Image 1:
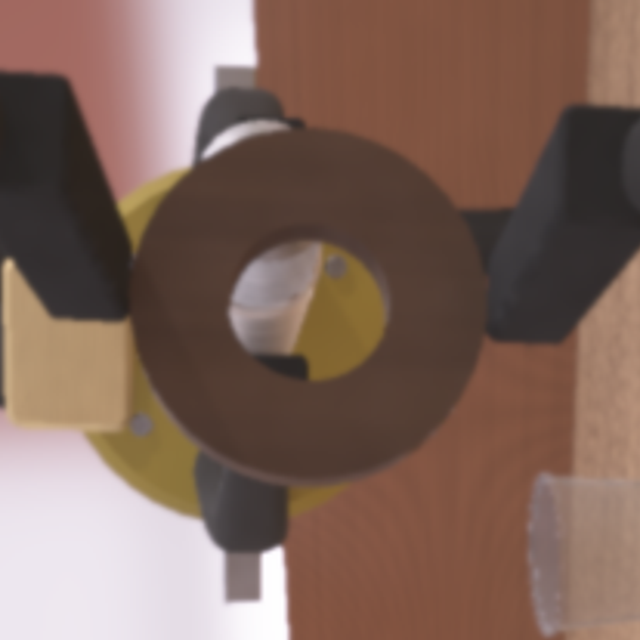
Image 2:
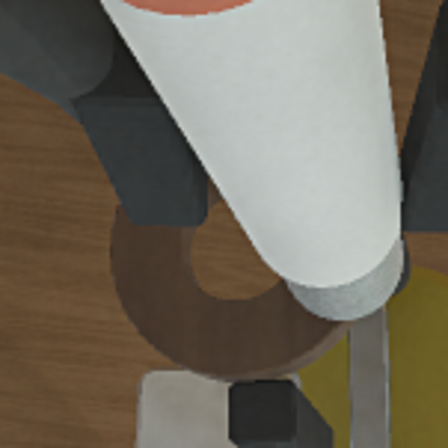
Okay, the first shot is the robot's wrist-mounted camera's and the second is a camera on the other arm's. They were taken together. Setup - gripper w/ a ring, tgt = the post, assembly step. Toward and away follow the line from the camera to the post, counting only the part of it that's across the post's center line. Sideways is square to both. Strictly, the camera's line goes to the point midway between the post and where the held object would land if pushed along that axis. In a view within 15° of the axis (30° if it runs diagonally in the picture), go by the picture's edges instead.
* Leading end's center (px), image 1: [307, 316]
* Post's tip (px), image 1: [266, 185]
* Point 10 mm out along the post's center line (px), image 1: [271, 149]
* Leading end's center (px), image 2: [238, 239]
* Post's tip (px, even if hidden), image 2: [344, 264]
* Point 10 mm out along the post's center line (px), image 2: [351, 283]
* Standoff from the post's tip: 2.3 mm
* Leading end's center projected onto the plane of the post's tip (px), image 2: [235, 234]
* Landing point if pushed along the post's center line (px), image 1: [306, 322]
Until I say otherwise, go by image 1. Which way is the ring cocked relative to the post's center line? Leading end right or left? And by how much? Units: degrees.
4° right
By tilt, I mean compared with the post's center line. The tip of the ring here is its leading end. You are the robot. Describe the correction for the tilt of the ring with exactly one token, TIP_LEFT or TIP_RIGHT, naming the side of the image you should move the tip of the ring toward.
TIP_LEFT
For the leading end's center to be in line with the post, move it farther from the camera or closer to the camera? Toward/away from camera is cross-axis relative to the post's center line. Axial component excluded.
Farther
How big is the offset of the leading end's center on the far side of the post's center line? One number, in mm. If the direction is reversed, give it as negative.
-12.1
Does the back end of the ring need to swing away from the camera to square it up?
No
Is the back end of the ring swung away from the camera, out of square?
Yes
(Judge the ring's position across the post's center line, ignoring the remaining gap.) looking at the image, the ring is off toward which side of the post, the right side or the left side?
the right side
